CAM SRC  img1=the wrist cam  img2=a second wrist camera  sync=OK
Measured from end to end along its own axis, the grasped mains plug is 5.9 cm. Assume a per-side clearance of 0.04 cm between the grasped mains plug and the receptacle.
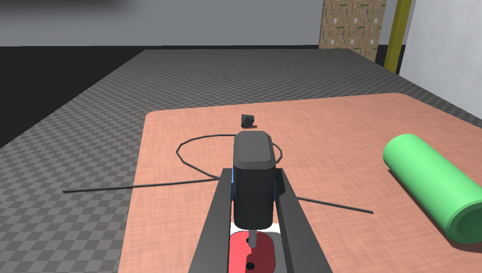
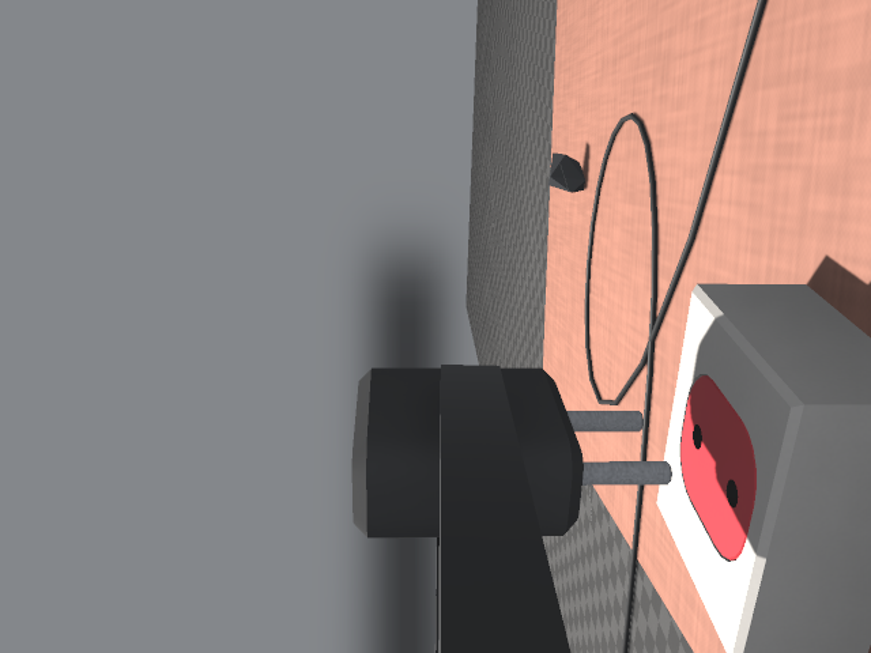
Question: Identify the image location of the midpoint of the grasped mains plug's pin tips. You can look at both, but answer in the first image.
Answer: [251, 233]
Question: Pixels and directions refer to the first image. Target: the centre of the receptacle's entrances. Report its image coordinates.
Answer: [250, 252]
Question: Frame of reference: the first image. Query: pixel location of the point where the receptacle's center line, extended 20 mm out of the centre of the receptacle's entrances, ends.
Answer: [250, 226]
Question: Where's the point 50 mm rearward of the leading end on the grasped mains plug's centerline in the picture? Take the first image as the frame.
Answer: [253, 159]
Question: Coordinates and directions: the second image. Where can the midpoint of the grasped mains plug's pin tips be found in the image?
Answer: [654, 445]
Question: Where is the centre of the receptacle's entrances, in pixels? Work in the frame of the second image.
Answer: [713, 463]
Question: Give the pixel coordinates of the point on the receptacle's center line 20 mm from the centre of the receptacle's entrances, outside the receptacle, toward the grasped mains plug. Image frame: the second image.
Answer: [611, 464]
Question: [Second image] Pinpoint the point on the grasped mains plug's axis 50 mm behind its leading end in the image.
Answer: [400, 446]
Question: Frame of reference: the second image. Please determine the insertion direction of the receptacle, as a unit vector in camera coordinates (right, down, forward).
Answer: [1.00, 0.00, 0.05]
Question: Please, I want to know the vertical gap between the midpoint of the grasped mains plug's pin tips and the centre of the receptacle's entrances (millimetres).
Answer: 10.2 mm
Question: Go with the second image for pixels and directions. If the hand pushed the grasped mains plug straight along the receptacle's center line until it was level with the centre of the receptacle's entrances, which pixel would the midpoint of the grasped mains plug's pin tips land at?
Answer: [705, 445]
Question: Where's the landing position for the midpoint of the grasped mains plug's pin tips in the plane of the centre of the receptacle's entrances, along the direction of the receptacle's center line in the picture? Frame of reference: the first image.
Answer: [251, 246]
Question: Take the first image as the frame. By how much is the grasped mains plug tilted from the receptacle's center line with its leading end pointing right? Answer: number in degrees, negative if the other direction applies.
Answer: 0
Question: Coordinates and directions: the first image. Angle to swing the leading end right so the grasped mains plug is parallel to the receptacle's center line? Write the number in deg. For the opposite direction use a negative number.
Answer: 0
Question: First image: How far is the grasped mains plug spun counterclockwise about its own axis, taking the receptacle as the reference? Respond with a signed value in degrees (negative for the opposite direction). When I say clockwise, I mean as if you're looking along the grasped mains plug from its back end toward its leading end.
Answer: +1
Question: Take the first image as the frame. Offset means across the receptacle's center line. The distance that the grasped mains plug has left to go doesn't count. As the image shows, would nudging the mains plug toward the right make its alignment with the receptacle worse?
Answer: Yes
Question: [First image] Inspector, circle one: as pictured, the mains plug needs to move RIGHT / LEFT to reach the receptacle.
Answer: Left
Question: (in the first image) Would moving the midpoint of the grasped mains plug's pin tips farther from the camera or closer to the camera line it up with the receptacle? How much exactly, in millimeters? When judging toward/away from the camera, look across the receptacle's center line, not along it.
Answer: closer, 5.1 mm
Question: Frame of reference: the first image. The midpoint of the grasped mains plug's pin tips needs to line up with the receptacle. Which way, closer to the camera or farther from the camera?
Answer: closer
